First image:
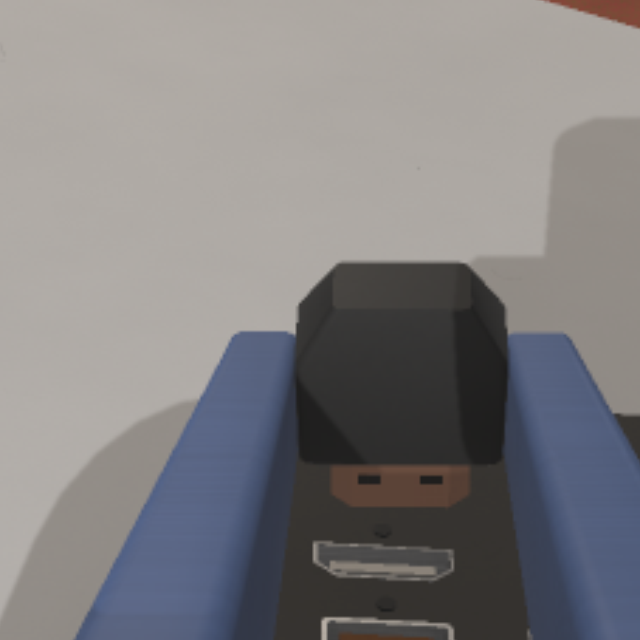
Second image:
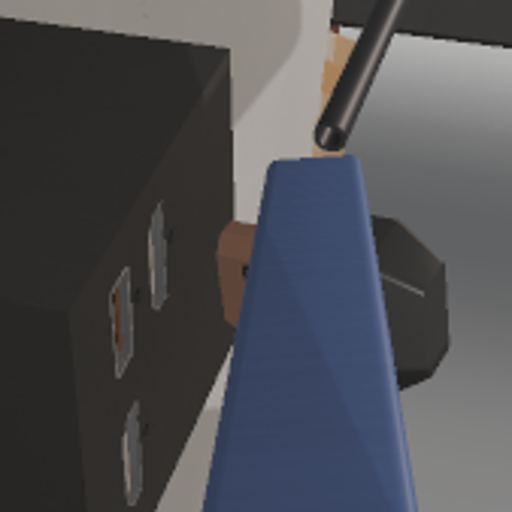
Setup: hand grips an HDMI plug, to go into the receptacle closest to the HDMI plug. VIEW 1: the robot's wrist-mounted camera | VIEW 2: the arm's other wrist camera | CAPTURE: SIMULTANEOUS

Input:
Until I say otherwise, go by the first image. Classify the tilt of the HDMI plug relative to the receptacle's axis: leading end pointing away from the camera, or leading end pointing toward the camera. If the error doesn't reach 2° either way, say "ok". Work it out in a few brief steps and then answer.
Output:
If it were straight, the HDMI plug would be seen about 54° from end-on
It's seen about 43° from end-on
Its back end leans 54 - 43 = 11° toward the camera, so its leading end points away from the camera
So: away
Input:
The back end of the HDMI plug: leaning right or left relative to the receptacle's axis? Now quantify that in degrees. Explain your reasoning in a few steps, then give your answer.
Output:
Leading end at (400, 492)
20 mm back along its center line: (401, 347)
If it were straight, that would be at (421, 325)
The difference has a component of 17.1 px left
At about 10.46 px/mm, that's 17.1 / 10.46 = 1.6 mm
Its back end leans asin(1.6 / 20) = 5° that way, so its leading end points right
So: left, 5°
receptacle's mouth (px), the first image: (383, 562)
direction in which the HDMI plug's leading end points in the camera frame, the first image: [0.01, 0.74, 0.67]
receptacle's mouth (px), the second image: (157, 260)
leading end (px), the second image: (227, 277)
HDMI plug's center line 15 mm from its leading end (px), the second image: (338, 300)
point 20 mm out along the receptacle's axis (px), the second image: (313, 286)
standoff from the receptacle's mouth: 9.1 mm
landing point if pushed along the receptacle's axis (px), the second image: (157, 265)
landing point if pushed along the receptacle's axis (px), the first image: (391, 562)
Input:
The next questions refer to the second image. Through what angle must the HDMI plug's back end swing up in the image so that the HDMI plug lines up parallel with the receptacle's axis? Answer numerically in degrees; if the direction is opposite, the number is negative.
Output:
2
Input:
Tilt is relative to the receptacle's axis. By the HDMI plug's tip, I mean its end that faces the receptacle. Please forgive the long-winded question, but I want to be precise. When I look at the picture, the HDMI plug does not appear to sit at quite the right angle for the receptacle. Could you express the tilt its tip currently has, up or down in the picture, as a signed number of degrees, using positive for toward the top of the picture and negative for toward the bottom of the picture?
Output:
+2°
